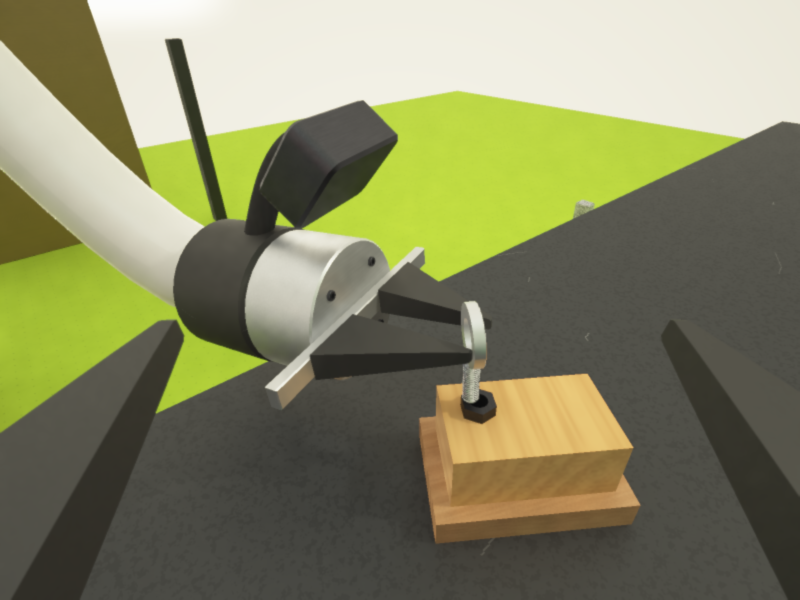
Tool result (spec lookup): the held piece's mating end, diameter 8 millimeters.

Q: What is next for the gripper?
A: Tilt the held piece's upper end 5° away from the viewer, pivoting on its leading end. Shift the held piece 0.0040 m to the right and 0.0006 m toward the viewer. Then guide it straight in.
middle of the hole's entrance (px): [478, 400]
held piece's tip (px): [470, 396]
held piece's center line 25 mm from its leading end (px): [472, 360]
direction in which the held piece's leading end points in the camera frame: [0.07, 0.78, 0.62]
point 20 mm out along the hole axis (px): [481, 369]
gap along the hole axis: 0.0013 m
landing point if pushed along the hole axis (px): [470, 398]
